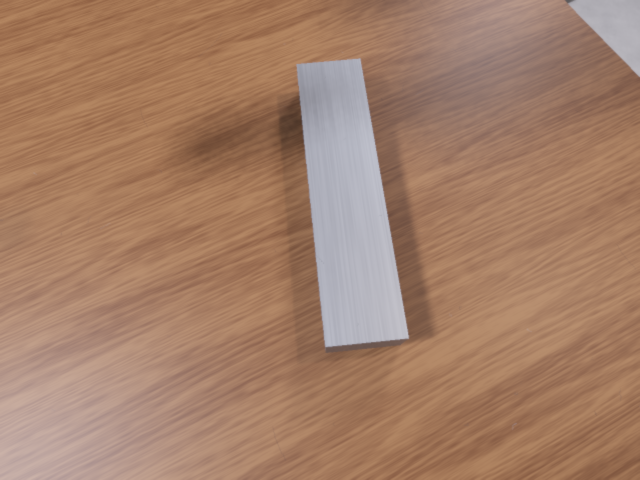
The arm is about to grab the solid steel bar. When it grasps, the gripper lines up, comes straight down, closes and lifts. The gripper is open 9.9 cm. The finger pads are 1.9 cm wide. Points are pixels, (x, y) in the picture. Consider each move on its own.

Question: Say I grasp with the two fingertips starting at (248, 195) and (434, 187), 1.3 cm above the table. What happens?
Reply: It's held firmly, and lifts cleanly.

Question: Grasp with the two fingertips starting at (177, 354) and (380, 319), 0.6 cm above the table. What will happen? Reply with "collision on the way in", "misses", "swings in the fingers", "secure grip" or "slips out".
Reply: collision on the way in

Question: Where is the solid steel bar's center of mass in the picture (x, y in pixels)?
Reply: (344, 193)

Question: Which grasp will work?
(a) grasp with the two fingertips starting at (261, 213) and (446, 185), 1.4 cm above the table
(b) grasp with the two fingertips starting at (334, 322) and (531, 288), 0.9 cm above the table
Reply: (a)

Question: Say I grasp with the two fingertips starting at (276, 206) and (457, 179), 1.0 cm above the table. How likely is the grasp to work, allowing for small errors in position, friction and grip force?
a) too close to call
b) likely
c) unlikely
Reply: b

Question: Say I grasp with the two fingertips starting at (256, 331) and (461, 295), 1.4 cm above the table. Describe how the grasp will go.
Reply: It swings in the fingers, since they grip too far from its center of mass.

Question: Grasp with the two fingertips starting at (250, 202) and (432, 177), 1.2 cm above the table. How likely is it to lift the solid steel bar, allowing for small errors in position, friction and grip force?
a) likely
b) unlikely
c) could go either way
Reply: a

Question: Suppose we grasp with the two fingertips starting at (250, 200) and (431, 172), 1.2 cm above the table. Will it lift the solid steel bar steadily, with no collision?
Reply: Yes.
